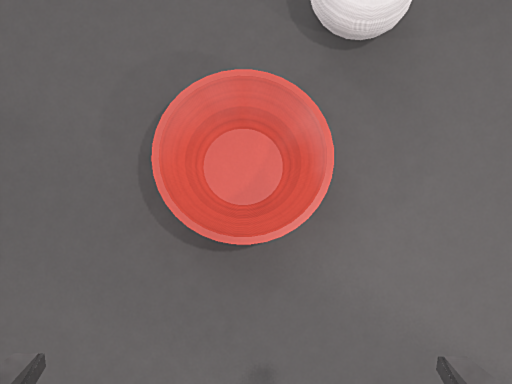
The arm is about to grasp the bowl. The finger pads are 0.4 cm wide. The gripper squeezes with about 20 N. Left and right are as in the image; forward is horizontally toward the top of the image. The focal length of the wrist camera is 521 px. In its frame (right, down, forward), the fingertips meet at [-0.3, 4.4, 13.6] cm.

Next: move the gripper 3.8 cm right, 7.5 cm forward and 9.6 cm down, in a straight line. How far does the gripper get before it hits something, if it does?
All the way

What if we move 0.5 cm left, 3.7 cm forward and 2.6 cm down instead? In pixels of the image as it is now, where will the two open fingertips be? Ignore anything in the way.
[70, 232] and [385, 236]

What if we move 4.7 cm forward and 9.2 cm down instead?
[130, 230] and [355, 233]
